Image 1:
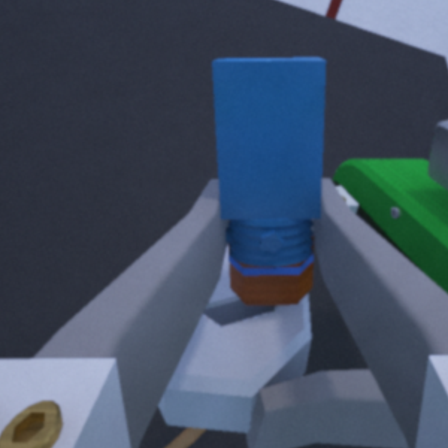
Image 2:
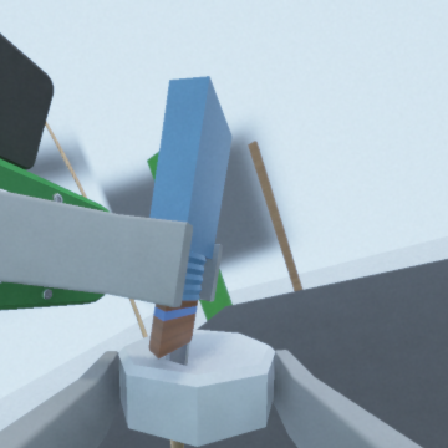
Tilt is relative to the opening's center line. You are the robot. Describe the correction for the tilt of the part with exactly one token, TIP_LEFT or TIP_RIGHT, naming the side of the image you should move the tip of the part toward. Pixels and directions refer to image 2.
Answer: TIP_RIGHT
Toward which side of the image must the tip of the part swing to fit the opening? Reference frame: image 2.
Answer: Right
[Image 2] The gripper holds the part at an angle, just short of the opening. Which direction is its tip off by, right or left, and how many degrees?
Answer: Left, 9 degrees
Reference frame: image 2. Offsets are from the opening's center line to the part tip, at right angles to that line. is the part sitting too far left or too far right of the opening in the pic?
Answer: too far left
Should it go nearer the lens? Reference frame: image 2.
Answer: No
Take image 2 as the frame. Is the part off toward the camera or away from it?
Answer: toward
